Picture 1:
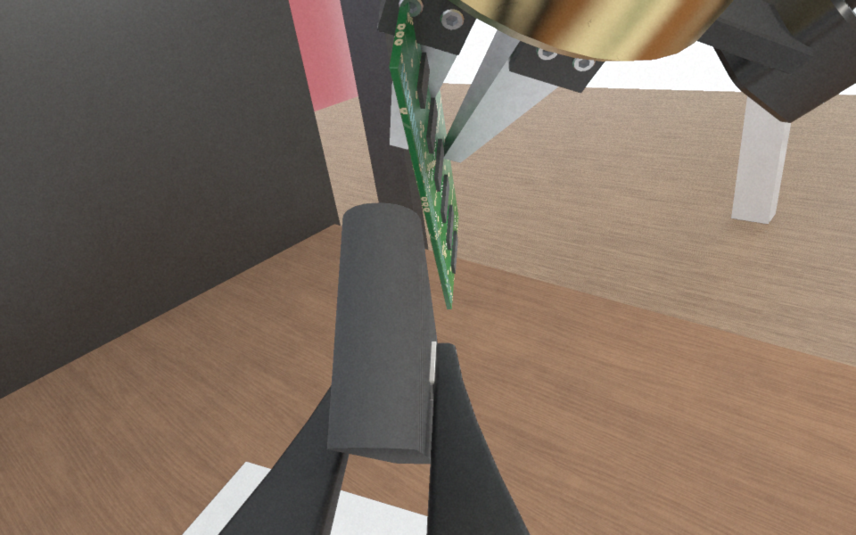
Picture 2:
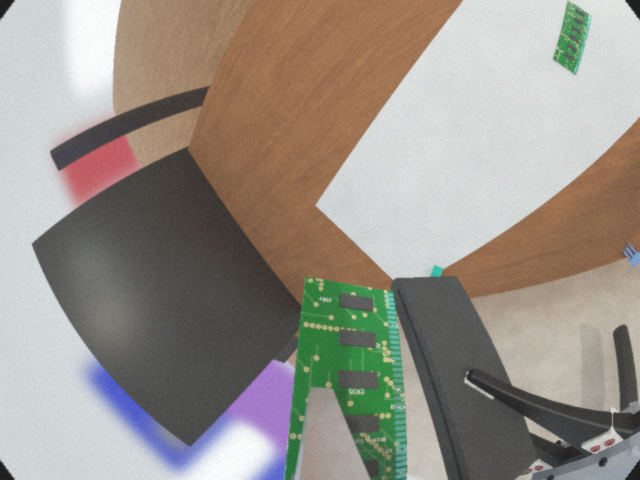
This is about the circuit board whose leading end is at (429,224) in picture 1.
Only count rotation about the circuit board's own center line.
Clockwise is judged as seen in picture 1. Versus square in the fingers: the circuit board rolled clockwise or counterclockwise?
Counterclockwise
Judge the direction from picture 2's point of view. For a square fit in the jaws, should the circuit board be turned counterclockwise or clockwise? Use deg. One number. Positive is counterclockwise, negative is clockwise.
+26.1
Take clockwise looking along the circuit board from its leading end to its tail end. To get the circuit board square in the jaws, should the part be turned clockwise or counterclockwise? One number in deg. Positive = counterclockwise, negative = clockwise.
-26.1
